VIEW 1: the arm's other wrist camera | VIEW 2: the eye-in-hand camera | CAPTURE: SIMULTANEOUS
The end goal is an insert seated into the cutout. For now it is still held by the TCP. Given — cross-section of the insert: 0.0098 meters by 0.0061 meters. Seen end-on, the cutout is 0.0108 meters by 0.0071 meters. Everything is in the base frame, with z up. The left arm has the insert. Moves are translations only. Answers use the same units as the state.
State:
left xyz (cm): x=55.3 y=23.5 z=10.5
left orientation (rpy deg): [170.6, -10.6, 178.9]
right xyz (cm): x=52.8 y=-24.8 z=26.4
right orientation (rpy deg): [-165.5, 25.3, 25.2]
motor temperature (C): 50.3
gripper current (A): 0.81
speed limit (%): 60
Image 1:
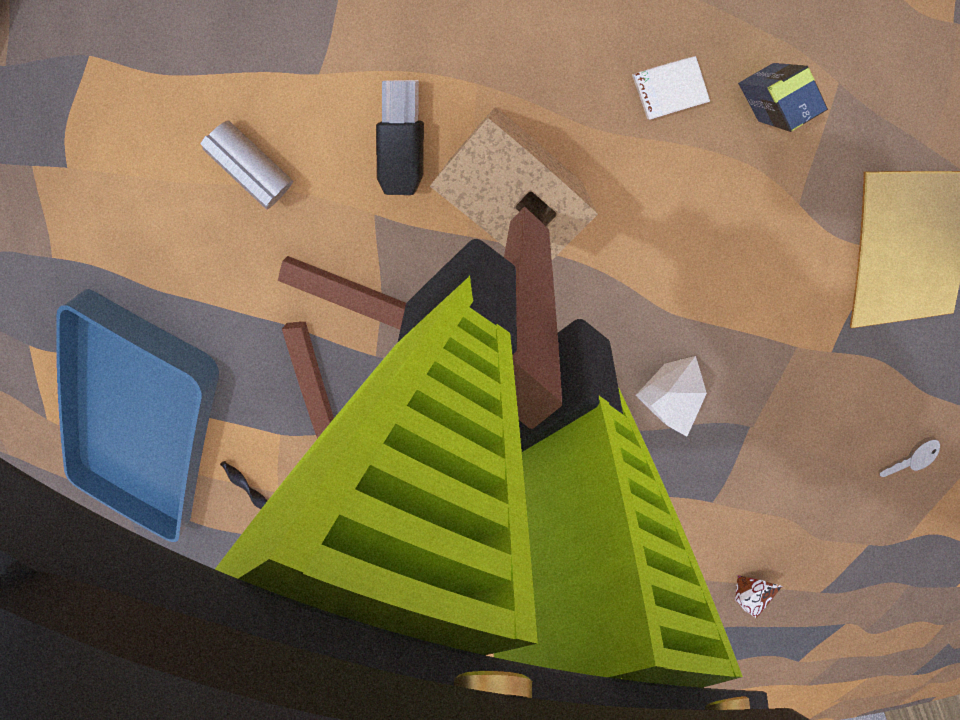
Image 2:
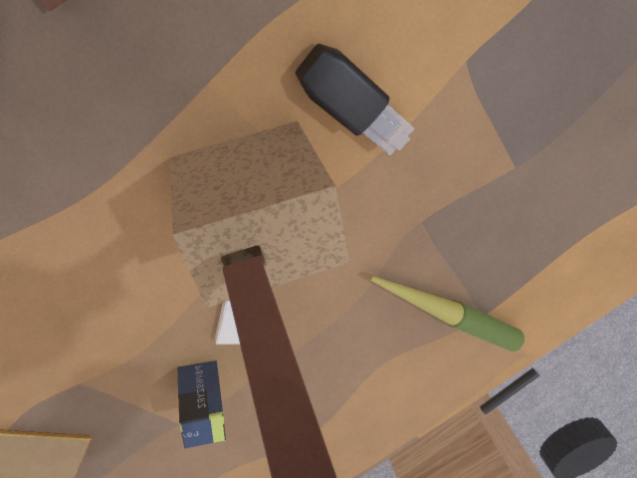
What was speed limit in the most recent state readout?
60%
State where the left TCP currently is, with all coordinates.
x=55.3 y=23.5 z=10.5
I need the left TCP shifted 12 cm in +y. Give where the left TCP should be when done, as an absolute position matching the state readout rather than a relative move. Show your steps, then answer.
Now at x=55.3 y=23.5 z=10.5
Move by x=0.0 y=12.0 z=0.0
x: 55.3 + 0.0 = 55.3
y: 23.5 + 12.0 = 35.5
z: 10.5 + 0.0 = 10.5
So: x=55.3 y=35.5 z=10.5
